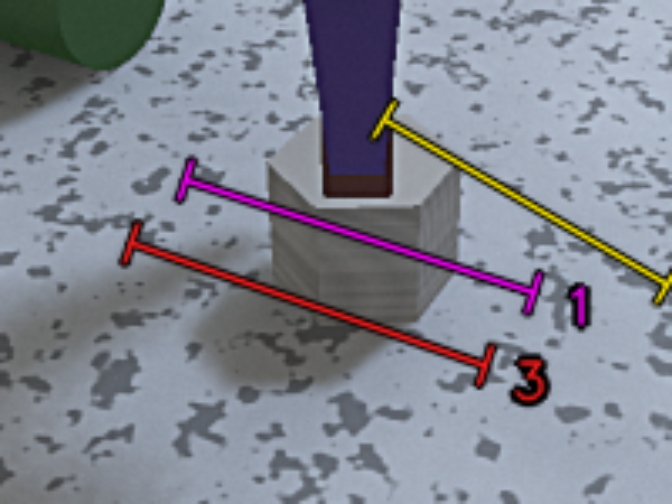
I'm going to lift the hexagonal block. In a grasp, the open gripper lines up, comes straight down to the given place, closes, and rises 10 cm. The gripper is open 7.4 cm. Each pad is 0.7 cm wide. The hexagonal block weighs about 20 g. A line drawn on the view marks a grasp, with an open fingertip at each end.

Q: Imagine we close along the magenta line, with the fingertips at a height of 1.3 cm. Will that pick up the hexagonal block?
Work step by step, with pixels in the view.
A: Open fingertips: (185, 180) and (533, 292)
Way in: clear.
The fingers overlap it by 1.3 cm from their tips.
Width at the pads: 3.0 cm
Once gripped, the pads press on it head-on.
Weight: about 20 g
Center of mass: (364, 217), 0.6 cm horizontally from the middle of where it's gripped
The pads can hold that.
Answer: Yes
